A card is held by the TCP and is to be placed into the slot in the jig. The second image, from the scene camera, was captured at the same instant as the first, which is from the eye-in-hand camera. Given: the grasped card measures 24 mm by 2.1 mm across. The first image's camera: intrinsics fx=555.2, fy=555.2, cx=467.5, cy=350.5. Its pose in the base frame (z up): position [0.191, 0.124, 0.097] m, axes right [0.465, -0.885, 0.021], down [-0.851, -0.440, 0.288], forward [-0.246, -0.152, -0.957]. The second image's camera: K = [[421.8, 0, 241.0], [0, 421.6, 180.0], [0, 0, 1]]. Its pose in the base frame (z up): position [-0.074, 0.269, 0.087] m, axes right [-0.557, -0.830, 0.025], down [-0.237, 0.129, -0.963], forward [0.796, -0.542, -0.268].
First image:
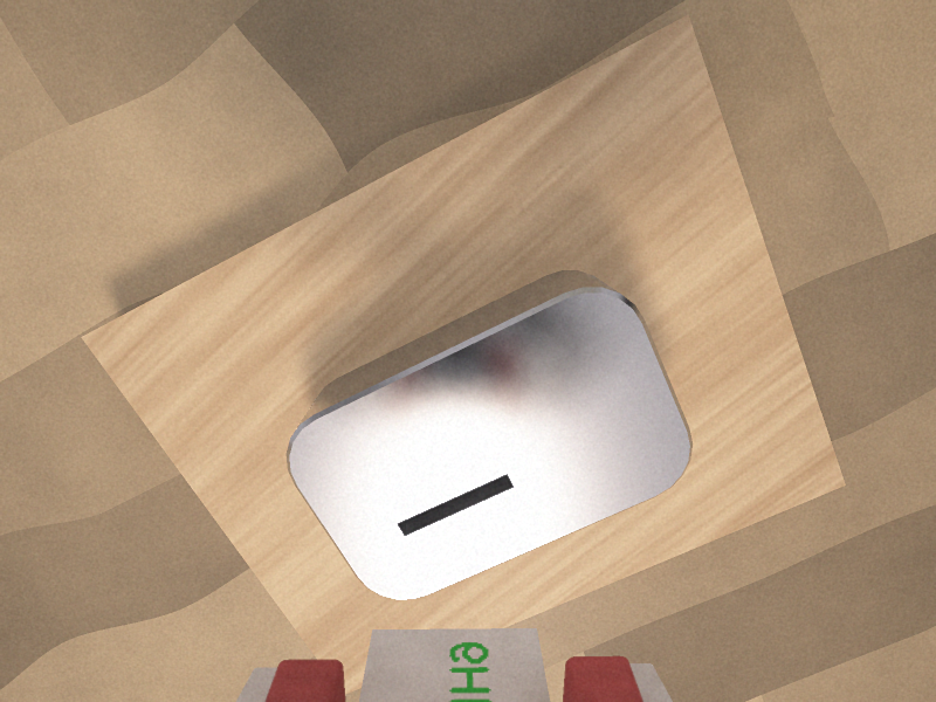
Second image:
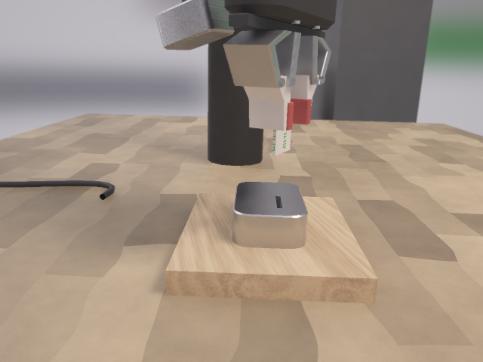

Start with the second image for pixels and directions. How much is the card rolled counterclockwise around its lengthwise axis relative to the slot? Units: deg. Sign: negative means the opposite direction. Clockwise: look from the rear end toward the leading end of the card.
-26.9

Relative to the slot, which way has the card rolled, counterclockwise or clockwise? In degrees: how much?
clockwise, 26.9°

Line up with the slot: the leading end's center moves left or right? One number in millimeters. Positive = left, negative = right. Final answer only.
0.0
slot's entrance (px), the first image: x=455, y=505
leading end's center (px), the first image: x=454, y=633
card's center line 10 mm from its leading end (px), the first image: x=454, y=693
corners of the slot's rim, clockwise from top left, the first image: x=396, y=523, x=507, y=473, x=514, y=487, x=404, y=536
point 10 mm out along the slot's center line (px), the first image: x=455, y=535
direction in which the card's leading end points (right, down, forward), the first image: [-0.02, -0.29, 0.96]
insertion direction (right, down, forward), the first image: [-0.02, -0.29, 0.96]
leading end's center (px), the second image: x=281, y=152
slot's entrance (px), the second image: x=278, y=201
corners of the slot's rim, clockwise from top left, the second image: x=275, y=196, x=280, y=196, x=282, y=208, x=277, y=208
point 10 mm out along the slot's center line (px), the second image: x=279, y=187
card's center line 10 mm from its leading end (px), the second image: x=282, y=137
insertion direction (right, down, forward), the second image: [-0.03, 0.96, 0.27]
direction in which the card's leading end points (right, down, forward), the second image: [-0.03, 0.96, 0.27]
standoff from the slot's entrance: 33.9 mm
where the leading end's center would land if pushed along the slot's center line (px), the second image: x=278, y=201
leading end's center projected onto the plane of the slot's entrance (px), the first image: x=455, y=505
